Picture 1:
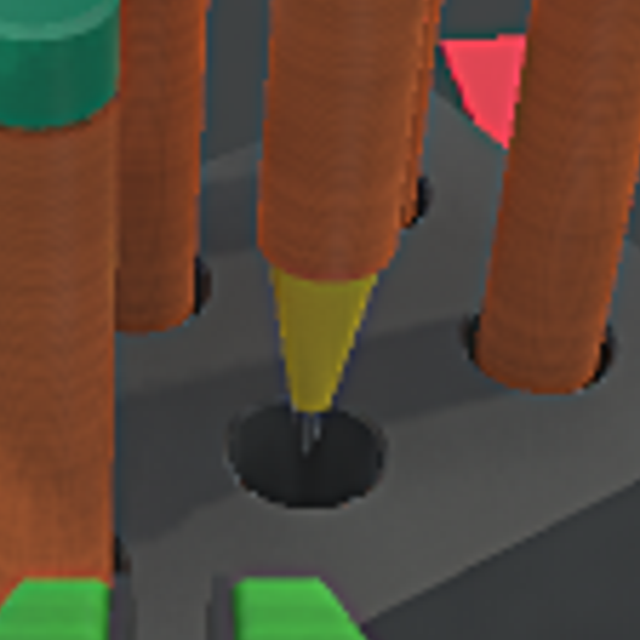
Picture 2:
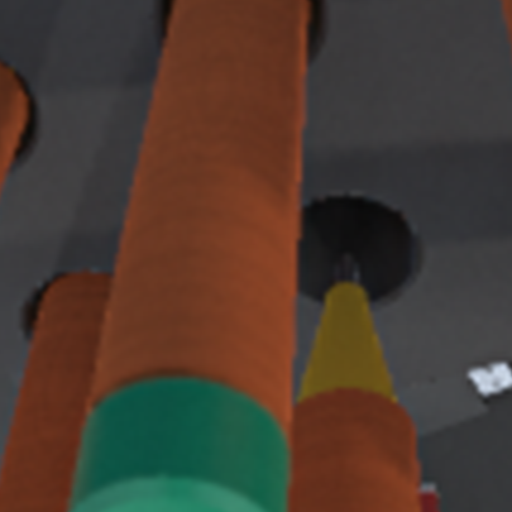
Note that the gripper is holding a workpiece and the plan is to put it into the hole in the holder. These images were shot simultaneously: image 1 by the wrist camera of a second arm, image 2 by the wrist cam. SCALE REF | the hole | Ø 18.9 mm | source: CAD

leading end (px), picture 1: [305, 448]
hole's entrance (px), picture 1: [305, 449]
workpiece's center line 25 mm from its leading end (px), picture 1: [321, 290]
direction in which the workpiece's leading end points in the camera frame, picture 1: [-0.03, 0.74, 0.67]
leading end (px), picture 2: [346, 257]
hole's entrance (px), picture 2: [346, 256]
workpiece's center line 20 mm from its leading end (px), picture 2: [346, 360]
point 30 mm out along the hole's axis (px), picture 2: [347, 419]
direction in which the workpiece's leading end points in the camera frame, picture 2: [-0.01, -0.70, 0.71]
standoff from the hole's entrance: 0 mm
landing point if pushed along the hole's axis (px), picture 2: [346, 256]
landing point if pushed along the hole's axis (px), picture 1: [305, 449]

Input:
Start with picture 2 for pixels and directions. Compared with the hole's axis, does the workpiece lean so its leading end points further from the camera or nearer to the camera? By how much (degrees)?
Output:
0 deg

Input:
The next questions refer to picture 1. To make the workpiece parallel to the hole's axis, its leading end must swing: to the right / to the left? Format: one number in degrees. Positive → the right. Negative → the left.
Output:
0
